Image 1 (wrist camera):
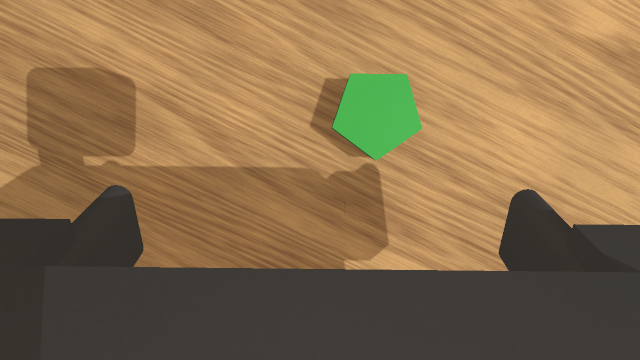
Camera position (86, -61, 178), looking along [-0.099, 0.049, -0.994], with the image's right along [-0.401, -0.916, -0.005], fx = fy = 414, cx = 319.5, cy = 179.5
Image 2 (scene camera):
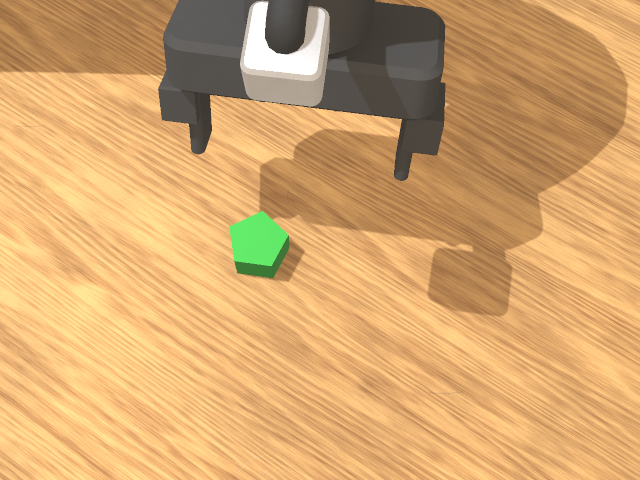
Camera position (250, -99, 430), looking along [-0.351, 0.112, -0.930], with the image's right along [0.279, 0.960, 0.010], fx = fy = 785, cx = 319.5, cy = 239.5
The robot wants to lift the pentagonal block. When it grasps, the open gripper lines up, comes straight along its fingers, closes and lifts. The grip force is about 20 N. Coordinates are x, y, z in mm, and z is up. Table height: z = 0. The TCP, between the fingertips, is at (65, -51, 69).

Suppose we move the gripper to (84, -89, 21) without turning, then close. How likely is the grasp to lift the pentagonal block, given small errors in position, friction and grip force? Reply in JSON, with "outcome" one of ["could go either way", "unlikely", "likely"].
{"outcome": "could go either way"}

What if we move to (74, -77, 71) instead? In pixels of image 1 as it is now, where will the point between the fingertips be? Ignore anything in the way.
(399, 152)

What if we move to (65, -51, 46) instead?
(321, 206)
